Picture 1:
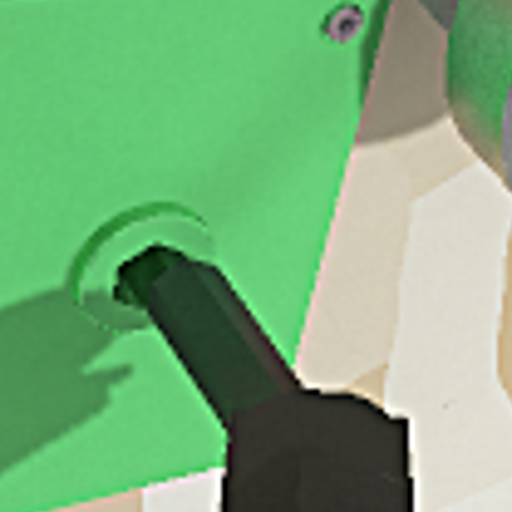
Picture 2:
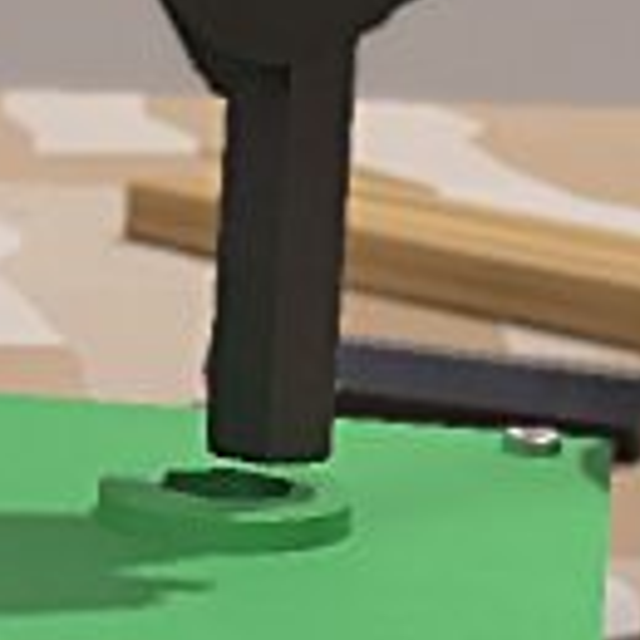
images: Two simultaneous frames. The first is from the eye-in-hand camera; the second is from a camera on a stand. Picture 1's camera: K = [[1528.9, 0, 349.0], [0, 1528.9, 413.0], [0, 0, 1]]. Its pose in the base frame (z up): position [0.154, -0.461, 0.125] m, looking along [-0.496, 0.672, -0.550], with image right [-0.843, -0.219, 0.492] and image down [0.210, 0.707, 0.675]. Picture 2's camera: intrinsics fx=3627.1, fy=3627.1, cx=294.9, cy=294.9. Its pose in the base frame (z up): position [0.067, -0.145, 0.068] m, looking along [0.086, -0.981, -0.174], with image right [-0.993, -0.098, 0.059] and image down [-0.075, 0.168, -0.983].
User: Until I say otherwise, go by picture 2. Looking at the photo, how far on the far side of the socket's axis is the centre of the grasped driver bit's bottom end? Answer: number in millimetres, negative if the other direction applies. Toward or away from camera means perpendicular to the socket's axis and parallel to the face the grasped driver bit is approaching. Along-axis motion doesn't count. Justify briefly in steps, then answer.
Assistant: Picture 2: tip at (269, 453), socket at (226, 484)
Picture 1: tip at (180, 286), socket at (149, 277)
Let g be the gap along the axis, d the offset away from picture 2's camera, and s the offset to the right in picture 2
s ≈ 2.5 mm
In picture 2 it looks 2.0 mm out along the axis: 0.97 g + 0.23 d = 2.0
In picture 1 it looks 2.5 mm out along the axis: 0.75 g - 0.59 d + 0.3 s = 2.5
Solving: g = 2.1 mm, d = -0.3 mm
=> -0.3
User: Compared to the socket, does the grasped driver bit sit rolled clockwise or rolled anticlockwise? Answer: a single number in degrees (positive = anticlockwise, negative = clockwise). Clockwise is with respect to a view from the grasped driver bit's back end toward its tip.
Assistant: 4
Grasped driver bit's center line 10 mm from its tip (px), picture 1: (223, 348)
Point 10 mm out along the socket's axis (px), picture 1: (191, 339)
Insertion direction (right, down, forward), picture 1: [-0.49, -0.68, 0.55]
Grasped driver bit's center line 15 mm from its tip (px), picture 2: (284, 209)
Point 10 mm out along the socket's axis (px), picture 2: (235, 323)
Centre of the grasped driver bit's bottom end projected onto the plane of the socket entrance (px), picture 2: (267, 487)
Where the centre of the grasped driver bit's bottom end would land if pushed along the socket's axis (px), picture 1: (171, 273)
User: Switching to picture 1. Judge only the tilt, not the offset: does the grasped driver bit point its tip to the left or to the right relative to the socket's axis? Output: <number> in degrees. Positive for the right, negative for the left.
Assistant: 0
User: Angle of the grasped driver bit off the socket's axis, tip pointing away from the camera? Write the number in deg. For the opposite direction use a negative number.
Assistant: 0
